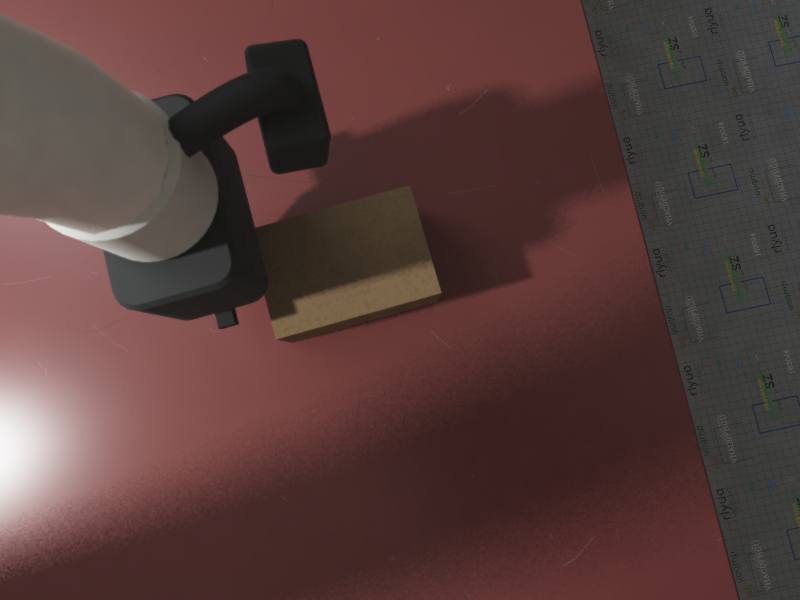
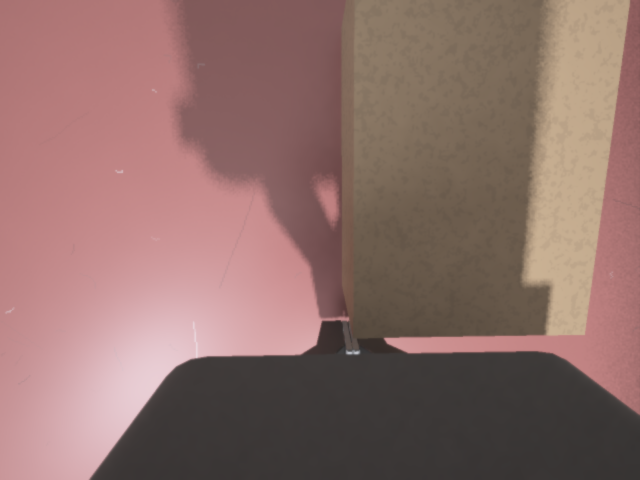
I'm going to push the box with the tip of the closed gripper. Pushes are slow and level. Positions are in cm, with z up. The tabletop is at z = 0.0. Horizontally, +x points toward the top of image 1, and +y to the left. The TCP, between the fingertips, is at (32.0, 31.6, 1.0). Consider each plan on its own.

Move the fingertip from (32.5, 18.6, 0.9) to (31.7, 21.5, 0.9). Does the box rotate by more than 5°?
No

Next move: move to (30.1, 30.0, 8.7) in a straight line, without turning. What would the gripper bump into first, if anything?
Nothing

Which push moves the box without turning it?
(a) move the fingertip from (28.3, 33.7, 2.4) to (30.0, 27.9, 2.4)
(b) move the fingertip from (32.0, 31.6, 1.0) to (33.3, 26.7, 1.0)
(a)

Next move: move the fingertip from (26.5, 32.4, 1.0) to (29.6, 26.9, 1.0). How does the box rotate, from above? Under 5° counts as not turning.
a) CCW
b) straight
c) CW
b

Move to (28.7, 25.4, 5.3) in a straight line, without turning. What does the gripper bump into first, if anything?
The box

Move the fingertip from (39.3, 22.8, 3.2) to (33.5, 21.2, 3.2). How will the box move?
It slides, and turns clockwise by about 20° (seen from above).

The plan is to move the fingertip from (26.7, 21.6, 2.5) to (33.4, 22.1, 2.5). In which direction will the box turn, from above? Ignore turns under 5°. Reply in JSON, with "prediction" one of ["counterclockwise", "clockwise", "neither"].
{"prediction": "counterclockwise"}

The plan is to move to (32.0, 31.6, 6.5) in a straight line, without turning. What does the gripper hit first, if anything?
Nothing

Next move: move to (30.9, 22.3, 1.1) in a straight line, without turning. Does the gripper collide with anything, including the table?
Yes.

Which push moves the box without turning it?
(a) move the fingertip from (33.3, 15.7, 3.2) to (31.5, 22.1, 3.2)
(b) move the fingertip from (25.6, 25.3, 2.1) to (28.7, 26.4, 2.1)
(a)
